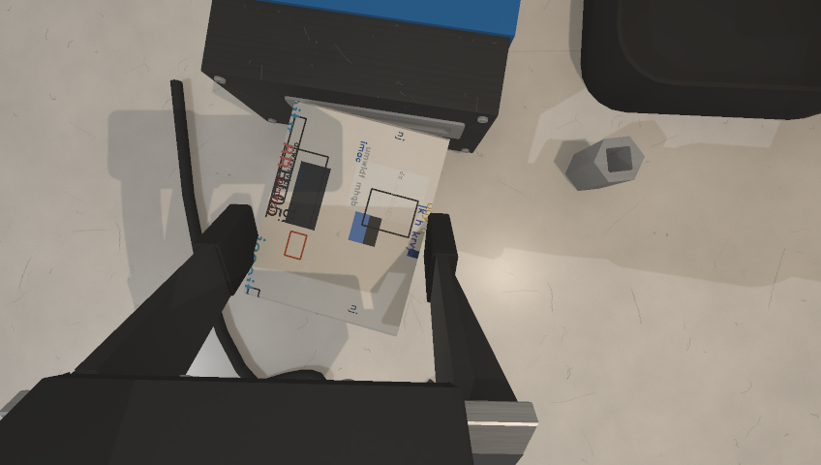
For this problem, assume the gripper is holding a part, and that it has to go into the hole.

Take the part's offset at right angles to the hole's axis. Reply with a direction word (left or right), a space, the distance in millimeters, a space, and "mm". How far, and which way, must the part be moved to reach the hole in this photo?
right 1.5 mm

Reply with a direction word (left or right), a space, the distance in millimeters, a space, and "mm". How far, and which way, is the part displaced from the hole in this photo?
left 1.5 mm

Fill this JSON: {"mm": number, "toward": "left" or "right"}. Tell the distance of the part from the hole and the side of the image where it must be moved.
{"mm": 1.5, "toward": "right"}

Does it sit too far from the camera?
No.

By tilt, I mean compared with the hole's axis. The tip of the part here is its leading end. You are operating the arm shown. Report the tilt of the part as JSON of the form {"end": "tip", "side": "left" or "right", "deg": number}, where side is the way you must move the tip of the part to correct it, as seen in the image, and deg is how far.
{"end": "tip", "side": "left", "deg": 6}
